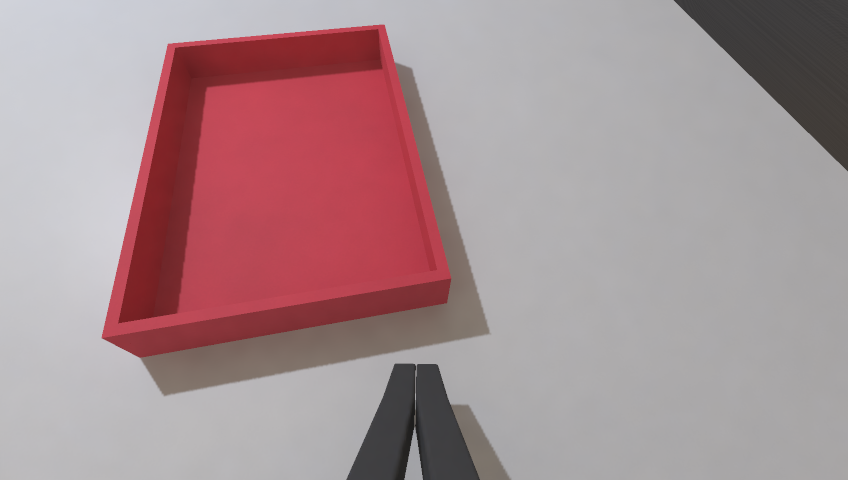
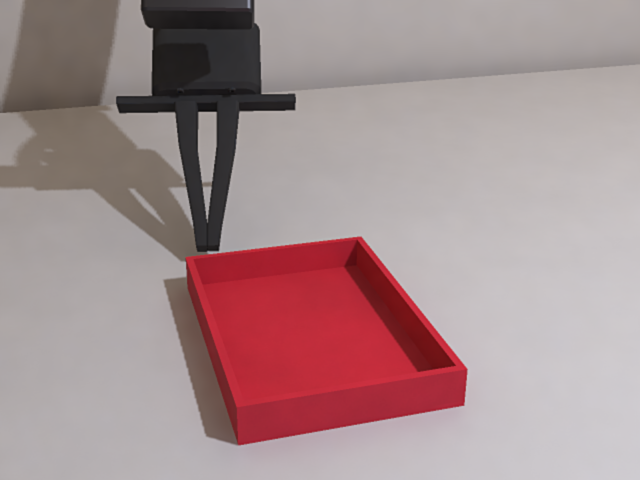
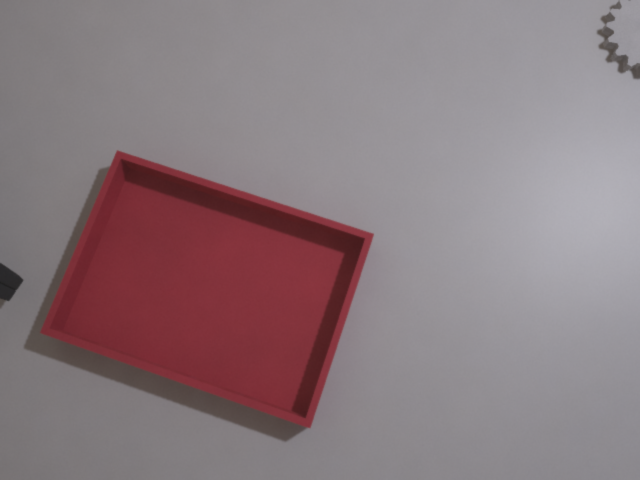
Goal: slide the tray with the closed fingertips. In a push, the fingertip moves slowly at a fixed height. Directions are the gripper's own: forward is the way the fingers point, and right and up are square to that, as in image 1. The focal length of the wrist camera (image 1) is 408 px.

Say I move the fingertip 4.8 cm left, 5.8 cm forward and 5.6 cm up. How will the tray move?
It slides along with almost no turn.

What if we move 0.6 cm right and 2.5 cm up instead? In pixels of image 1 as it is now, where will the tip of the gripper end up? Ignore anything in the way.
(436, 304)

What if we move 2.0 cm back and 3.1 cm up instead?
(417, 314)

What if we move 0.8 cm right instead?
(440, 380)

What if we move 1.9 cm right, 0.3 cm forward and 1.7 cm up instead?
(476, 326)

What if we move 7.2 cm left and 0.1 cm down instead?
(187, 378)
